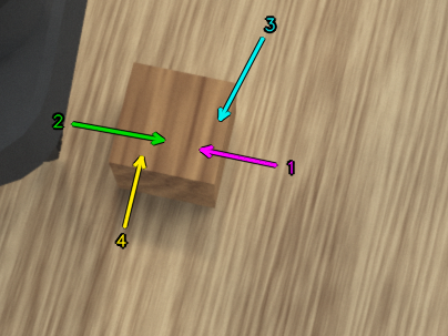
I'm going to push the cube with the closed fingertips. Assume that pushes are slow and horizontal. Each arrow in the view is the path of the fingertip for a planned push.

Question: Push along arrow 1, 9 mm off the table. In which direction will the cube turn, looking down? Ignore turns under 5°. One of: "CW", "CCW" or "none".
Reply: none
